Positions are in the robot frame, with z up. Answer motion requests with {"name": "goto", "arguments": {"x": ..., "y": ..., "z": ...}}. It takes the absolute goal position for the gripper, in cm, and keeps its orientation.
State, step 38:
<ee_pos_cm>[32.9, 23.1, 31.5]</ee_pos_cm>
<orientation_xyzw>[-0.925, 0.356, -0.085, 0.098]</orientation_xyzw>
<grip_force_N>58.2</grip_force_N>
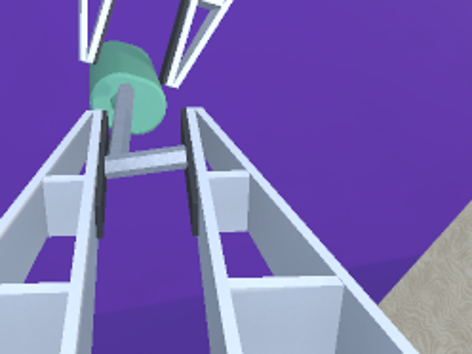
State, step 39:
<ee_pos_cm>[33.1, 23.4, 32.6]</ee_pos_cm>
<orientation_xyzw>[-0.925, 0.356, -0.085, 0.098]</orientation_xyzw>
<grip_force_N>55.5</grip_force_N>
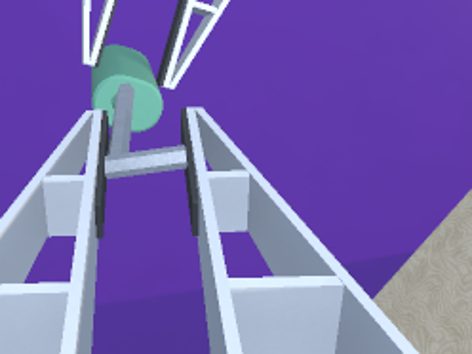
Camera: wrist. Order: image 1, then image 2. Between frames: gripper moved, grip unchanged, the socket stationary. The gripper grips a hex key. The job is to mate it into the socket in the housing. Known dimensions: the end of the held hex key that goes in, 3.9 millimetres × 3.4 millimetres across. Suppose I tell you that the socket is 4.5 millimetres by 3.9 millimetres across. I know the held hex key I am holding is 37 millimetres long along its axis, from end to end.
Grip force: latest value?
55.5 N
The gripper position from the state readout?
[33.1, 23.4, 32.6]
